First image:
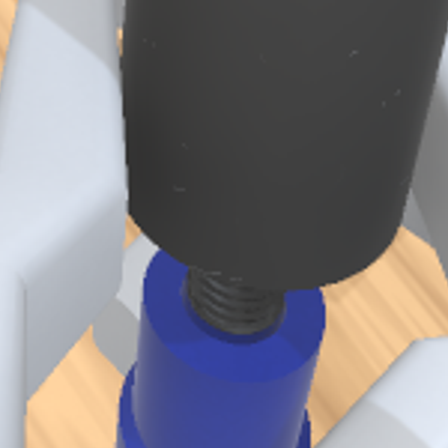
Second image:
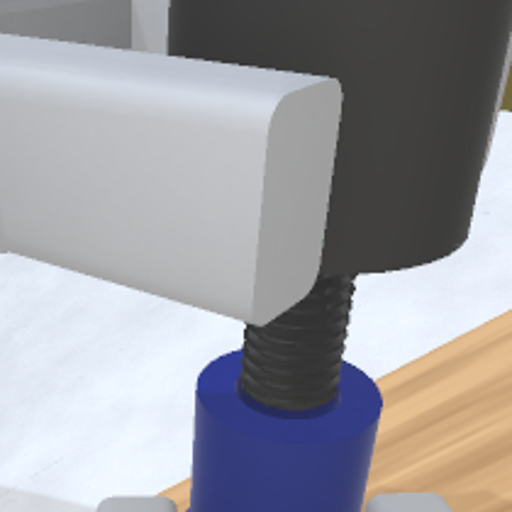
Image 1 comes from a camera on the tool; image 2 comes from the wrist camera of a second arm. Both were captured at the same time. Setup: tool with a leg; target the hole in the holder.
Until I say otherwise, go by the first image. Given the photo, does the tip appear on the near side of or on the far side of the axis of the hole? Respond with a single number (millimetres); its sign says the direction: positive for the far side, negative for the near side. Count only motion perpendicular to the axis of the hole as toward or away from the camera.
0
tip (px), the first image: (234, 294)
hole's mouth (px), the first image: (233, 297)
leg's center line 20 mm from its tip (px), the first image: (257, 151)
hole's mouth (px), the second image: (287, 390)
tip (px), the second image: (288, 385)
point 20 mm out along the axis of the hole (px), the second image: (311, 197)
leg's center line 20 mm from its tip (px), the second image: (312, 191)
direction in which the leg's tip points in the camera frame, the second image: [0.01, 0.84, 0.54]
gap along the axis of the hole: 1 mm
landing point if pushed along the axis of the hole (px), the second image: (287, 390)
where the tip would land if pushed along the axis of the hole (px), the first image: (233, 297)
